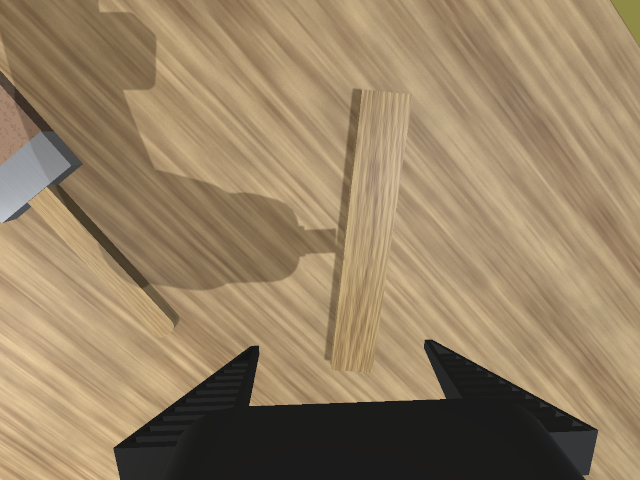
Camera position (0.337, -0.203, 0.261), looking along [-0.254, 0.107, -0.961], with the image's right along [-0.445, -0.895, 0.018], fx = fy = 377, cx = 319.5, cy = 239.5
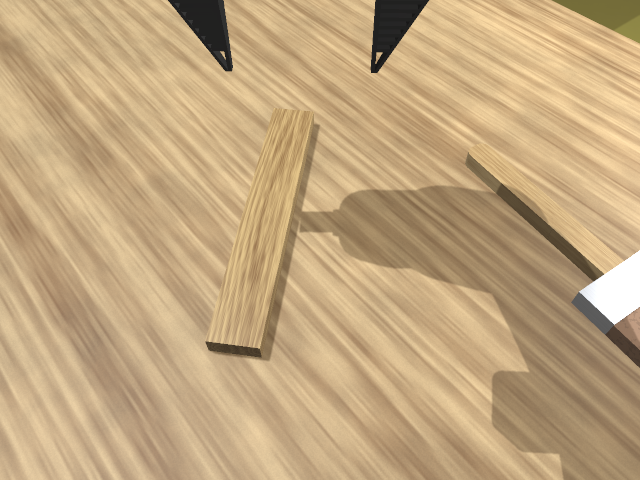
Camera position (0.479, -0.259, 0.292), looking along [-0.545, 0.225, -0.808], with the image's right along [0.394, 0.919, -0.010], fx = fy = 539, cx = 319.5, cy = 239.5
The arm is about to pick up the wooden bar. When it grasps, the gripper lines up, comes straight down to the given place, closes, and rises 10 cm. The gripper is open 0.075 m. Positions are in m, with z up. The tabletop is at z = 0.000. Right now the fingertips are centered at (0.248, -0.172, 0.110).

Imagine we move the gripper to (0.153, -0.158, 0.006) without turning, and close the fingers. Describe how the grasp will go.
The fingers miss it, and close on air.

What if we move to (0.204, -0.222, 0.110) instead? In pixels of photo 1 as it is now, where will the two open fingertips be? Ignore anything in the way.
(397, 379) and (556, 373)

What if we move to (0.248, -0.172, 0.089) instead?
(264, 326) and (412, 321)

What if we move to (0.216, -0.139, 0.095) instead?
(235, 406) and (379, 400)

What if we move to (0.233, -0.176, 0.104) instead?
(281, 363) and (437, 357)
